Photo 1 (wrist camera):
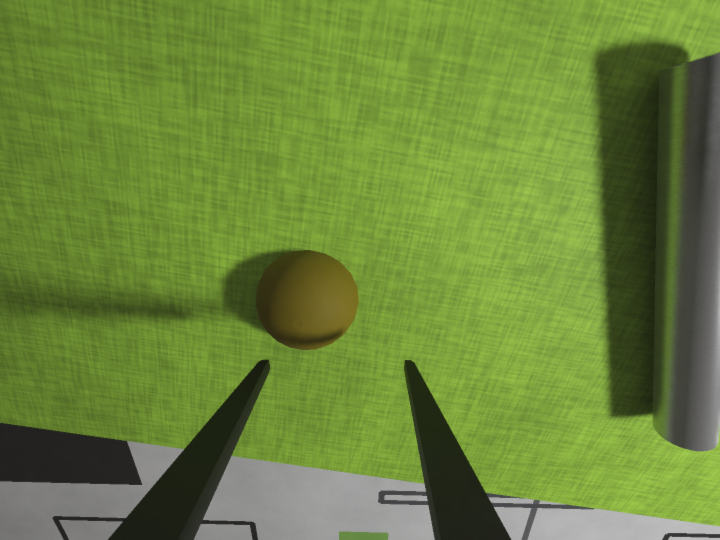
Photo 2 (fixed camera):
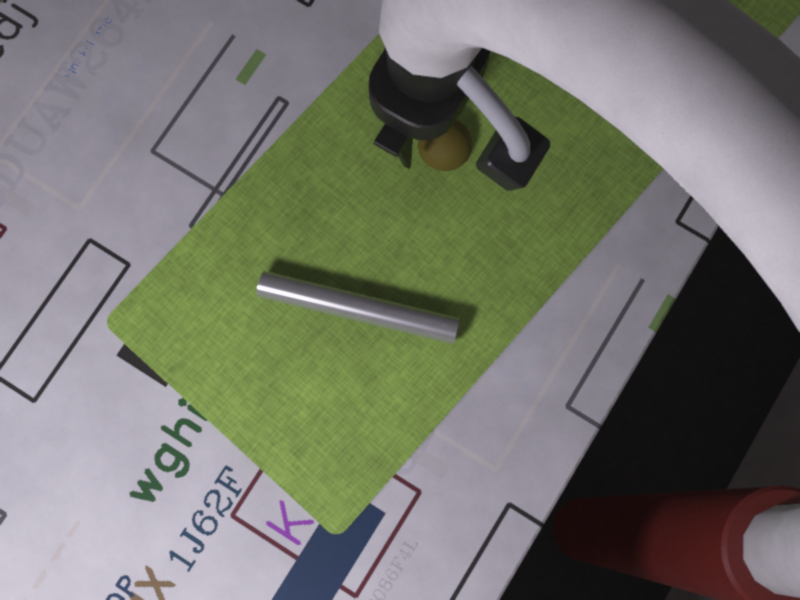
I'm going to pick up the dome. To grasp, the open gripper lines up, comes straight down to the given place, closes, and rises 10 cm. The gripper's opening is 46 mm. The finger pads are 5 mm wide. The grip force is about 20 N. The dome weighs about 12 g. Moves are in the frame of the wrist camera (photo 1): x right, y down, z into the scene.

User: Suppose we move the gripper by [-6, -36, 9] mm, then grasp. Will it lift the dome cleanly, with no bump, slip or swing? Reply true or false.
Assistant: false

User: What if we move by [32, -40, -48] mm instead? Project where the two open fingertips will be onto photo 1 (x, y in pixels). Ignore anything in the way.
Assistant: [367, 224] and [624, 223]

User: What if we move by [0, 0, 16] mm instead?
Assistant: [282, 351] and [398, 351]

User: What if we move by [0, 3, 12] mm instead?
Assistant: [279, 360] and [399, 361]

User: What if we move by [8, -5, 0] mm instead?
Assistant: [292, 350] and [426, 350]

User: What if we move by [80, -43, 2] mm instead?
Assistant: [499, 238] and [634, 237]
